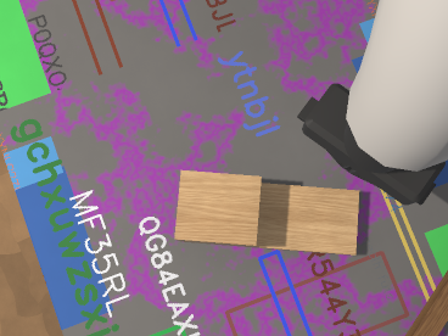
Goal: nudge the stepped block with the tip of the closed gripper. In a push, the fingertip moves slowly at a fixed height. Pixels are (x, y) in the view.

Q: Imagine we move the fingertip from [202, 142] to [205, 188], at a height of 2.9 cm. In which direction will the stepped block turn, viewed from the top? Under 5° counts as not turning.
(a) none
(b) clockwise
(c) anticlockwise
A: c
